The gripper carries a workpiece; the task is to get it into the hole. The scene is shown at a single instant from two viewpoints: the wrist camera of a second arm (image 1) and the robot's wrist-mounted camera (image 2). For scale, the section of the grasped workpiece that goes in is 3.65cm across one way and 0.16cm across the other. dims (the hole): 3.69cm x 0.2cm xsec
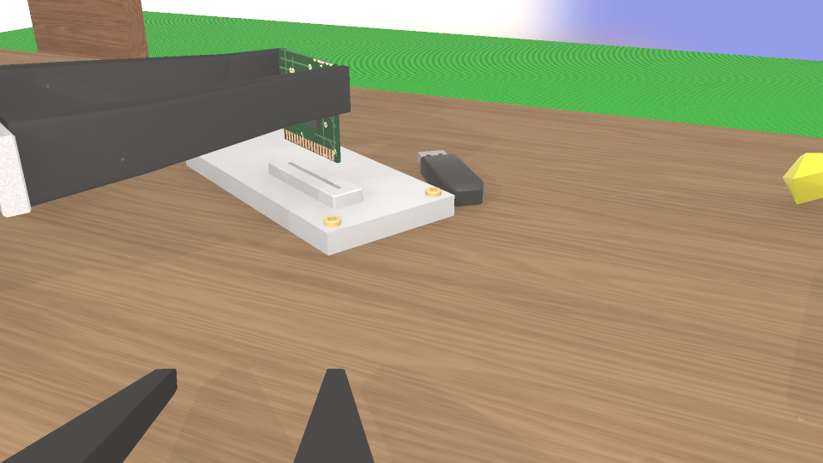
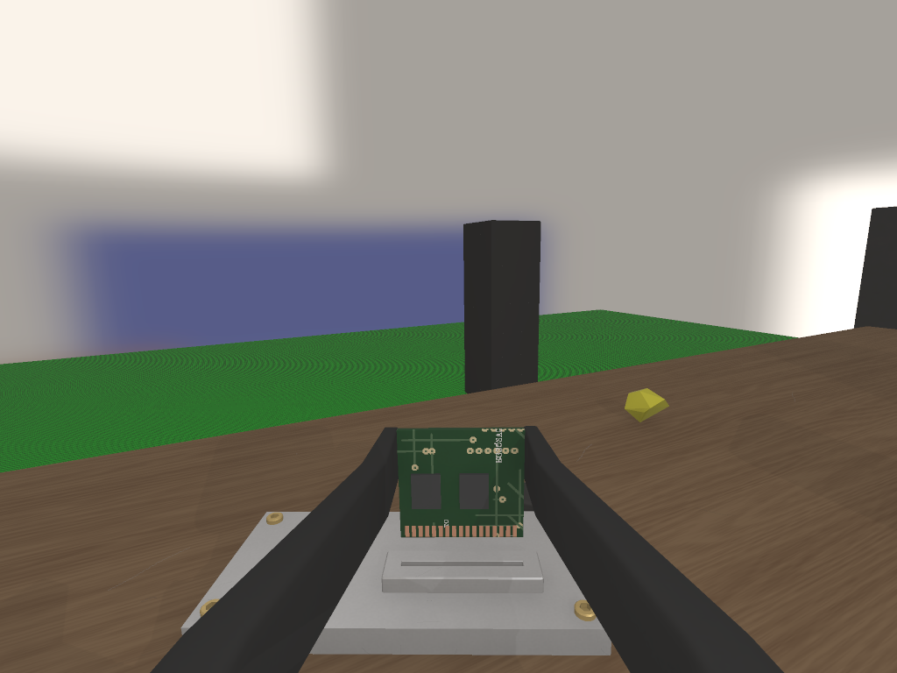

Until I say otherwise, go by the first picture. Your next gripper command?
It's lined up and straight, so slide it straight in.
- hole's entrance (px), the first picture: [313, 174]
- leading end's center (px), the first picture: [311, 150]
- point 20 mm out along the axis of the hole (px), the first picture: [310, 121]
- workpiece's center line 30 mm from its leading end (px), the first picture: [306, 67]
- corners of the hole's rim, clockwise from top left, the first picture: [285, 162], [290, 161], [342, 187], [338, 188]
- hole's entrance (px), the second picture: [462, 563]
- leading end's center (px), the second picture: [461, 536]
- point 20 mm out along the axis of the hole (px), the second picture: [461, 503]
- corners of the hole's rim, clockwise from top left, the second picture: [402, 561], [522, 561], [523, 565], [401, 565]
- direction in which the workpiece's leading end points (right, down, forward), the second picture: [0.02, 0.98, 0.18]
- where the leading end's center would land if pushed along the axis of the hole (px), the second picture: [462, 563]
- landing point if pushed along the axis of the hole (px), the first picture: [312, 174]
